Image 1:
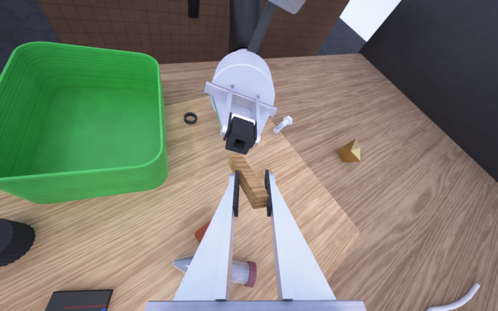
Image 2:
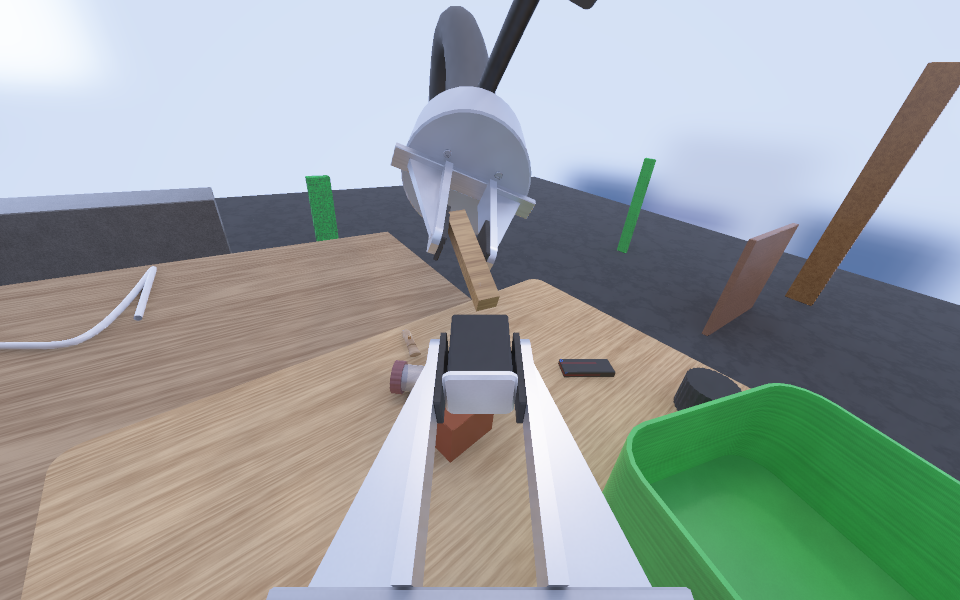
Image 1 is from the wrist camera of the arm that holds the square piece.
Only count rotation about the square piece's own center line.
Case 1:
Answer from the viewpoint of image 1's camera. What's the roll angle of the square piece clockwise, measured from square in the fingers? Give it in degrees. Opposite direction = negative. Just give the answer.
17
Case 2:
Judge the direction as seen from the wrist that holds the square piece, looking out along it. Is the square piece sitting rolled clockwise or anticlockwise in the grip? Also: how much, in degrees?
17° clockwise
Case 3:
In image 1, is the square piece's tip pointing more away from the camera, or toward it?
away
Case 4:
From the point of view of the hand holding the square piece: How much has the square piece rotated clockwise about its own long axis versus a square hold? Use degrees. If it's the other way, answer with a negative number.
17
